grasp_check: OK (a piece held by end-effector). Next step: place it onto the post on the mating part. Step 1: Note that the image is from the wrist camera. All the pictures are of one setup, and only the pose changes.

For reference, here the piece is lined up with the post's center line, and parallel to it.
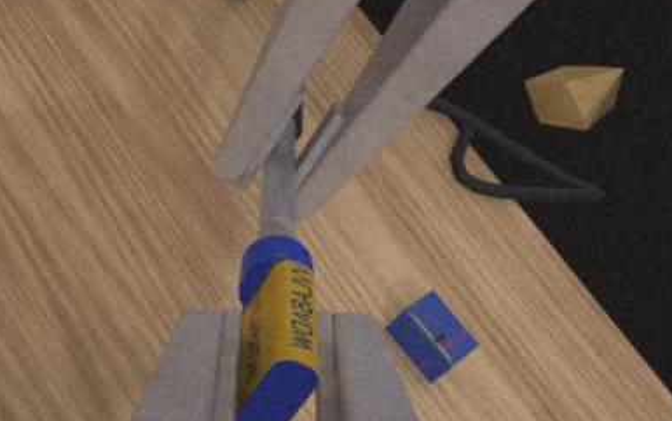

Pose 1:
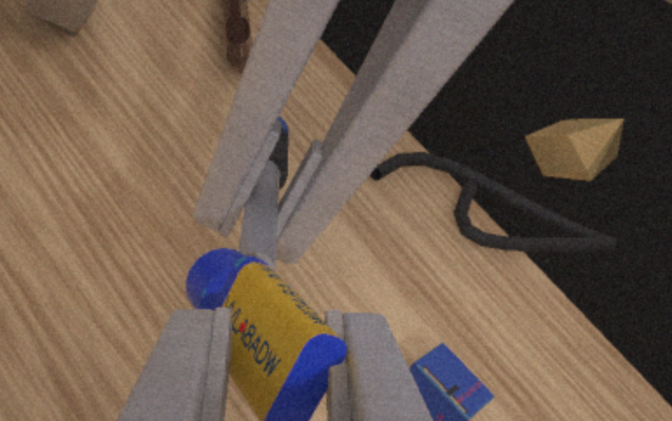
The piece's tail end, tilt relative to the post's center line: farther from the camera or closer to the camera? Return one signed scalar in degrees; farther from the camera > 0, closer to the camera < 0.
-5

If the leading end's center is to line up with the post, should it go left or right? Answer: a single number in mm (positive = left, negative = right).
-5.6

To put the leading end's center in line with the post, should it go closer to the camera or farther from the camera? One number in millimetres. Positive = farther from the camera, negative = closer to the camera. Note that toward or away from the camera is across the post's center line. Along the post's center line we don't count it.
-1.0

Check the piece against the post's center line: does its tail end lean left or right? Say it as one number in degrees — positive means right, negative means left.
23
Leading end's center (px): (219, 281)
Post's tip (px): (255, 271)
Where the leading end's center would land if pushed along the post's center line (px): (221, 271)
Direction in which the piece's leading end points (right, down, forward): [-0.38, -0.49, 0.79]

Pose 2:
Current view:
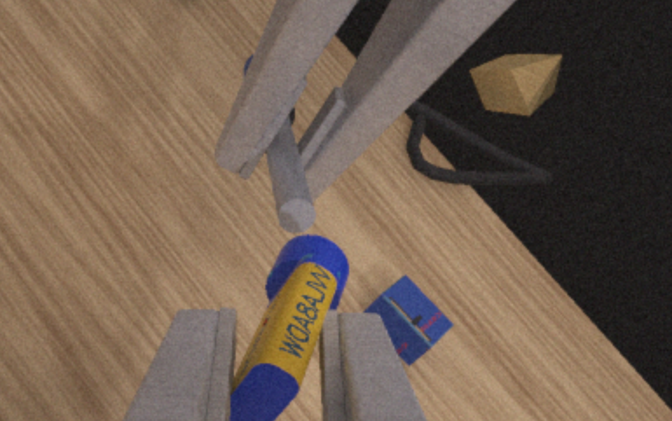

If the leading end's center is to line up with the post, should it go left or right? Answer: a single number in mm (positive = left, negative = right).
0.9

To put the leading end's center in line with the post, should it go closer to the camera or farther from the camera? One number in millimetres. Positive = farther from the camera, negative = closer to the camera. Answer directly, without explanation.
-0.9

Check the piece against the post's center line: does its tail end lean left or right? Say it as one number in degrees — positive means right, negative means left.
-20
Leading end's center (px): (313, 265)
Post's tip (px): (296, 216)
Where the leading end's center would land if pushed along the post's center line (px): (302, 219)
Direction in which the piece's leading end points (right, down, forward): [0.26, -0.63, 0.73]

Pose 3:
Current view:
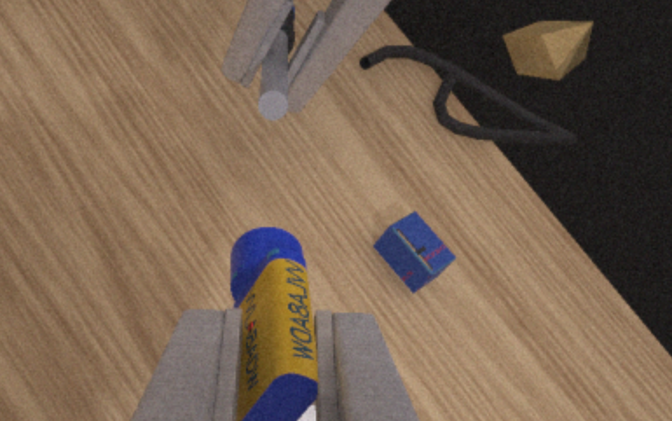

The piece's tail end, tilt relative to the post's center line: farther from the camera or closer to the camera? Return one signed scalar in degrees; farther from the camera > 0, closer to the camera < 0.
5

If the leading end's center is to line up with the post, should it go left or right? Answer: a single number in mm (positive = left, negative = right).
0.2

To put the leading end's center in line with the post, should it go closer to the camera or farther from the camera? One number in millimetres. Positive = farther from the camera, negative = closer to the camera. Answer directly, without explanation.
-1.5

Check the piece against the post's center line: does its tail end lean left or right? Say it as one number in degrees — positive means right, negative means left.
4
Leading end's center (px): (266, 256)
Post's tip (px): (273, 105)
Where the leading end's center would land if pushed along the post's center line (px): (273, 112)
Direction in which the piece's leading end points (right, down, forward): [-0.04, -0.70, 0.71]

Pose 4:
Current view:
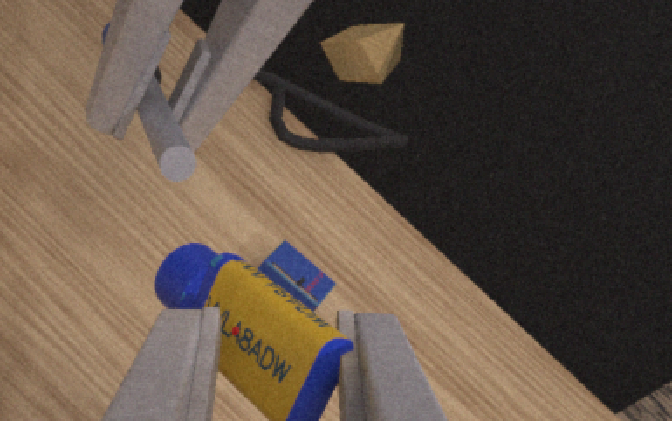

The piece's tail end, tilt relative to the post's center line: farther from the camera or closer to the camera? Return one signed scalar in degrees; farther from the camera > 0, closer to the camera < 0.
6

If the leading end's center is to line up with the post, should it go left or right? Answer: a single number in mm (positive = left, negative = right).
-5.9

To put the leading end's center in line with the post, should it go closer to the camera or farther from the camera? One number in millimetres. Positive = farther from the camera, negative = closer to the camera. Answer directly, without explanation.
-6.4

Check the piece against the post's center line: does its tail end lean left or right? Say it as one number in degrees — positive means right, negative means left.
19
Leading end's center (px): (186, 276)
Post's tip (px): (177, 164)
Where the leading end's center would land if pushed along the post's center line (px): (160, 205)
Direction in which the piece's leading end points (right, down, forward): [-0.58, -0.51, 0.63]

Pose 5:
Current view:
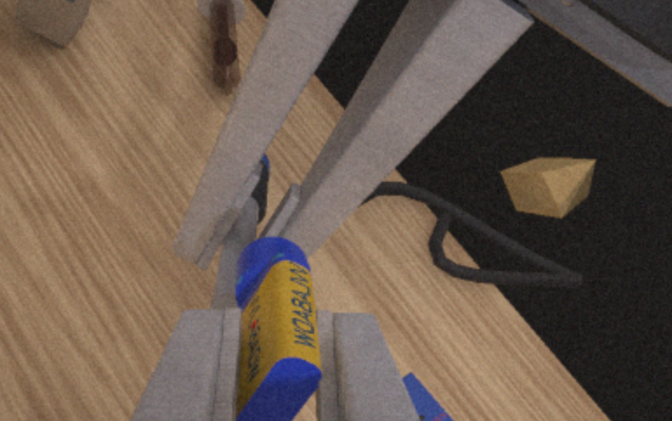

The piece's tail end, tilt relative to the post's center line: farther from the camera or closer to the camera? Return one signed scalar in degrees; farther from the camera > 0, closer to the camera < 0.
5

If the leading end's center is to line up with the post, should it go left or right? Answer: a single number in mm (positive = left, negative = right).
6.5

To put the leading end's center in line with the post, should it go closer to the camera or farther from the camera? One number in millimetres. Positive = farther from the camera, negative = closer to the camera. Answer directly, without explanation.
9.9

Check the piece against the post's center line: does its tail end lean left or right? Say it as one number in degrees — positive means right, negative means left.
2
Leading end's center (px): (272, 268)
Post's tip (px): (229, 310)
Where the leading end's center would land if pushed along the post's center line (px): (272, 262)
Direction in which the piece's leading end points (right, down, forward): [-0.01, -0.61, 0.79]
